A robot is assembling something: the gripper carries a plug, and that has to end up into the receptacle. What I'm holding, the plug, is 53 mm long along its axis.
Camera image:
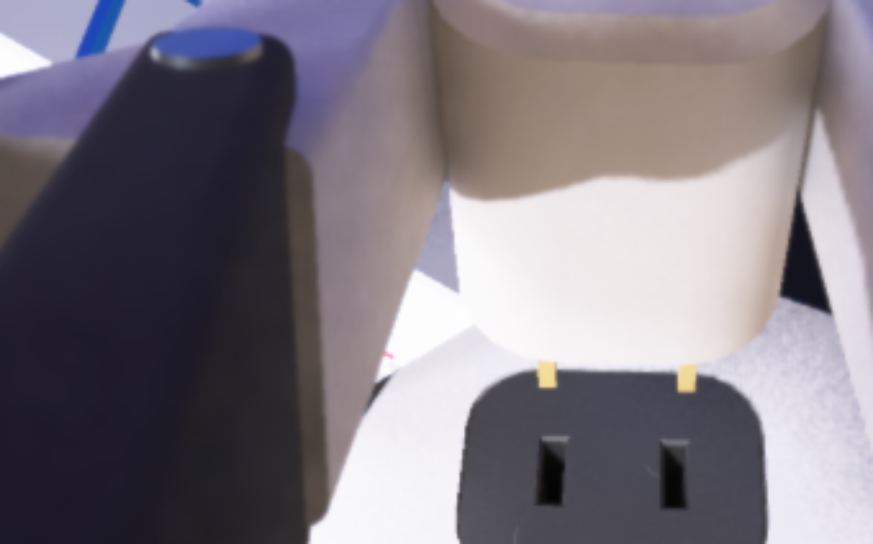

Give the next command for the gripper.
It's lined up and straight, so slide it straight in.
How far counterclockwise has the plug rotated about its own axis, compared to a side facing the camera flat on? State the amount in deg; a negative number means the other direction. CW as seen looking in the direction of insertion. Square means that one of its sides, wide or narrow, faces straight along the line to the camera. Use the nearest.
0
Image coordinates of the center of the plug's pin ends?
[617, 362]
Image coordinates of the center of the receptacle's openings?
[614, 472]
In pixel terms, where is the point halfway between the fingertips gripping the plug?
[627, 47]
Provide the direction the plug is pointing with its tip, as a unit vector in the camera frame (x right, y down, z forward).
[-0.03, 0.69, 0.73]
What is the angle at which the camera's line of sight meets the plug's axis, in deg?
33
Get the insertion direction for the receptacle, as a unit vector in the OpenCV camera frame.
[-0.03, 0.69, 0.73]
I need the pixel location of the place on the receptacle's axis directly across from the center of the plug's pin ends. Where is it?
[617, 365]
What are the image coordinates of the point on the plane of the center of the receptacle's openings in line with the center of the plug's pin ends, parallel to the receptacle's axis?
[614, 469]
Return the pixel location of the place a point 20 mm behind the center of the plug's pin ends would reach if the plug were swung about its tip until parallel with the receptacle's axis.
[621, 228]
